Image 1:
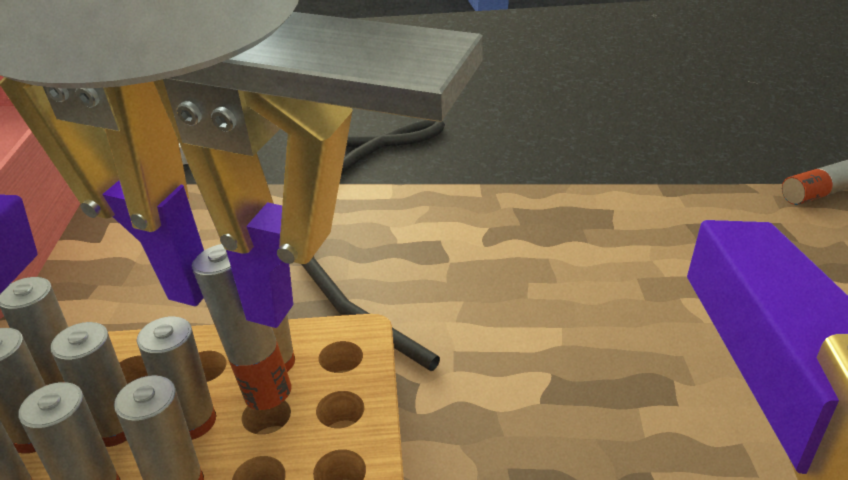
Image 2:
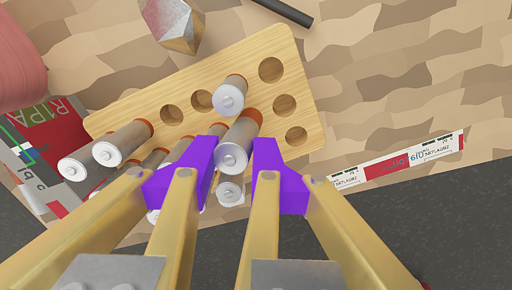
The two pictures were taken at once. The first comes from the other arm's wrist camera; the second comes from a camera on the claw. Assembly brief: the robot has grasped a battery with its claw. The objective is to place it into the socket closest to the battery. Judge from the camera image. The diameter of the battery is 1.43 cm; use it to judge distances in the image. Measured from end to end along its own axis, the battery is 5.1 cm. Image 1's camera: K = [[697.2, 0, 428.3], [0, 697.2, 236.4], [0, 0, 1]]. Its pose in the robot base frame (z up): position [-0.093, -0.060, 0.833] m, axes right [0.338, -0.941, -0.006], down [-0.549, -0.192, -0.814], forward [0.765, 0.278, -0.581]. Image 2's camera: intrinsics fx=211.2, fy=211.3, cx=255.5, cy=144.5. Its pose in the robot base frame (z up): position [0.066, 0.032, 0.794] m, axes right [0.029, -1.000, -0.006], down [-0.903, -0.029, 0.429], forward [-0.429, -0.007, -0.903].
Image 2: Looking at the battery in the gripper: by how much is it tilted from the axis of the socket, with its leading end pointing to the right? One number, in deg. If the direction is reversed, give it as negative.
8
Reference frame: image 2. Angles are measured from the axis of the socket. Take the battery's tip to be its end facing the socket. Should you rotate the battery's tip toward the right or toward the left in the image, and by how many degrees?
Toward the left, 8°
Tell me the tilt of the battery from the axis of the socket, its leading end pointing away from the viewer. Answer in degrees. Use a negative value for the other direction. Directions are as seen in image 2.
-1
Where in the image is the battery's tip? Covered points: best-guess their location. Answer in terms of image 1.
(268, 392)
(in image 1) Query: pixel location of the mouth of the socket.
(266, 414)
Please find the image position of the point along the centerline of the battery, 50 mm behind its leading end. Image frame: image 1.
(218, 257)
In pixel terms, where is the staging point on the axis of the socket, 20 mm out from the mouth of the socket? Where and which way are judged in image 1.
(256, 368)
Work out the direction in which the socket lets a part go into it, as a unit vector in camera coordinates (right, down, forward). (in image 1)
[0.01, 0.81, 0.58]
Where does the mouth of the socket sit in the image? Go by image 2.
(251, 119)
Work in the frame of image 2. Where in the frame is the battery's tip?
(251, 118)
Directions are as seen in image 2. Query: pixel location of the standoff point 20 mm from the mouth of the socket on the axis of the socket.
(250, 131)
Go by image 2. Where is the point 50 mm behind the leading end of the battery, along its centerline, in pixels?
(230, 159)
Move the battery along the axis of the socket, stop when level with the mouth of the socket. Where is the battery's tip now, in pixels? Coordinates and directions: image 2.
(251, 115)
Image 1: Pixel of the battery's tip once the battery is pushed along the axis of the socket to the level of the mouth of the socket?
(271, 408)
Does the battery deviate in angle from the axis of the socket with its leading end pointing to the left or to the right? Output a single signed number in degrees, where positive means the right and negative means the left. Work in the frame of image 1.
6
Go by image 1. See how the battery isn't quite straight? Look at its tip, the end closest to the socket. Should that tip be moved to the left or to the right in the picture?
Left
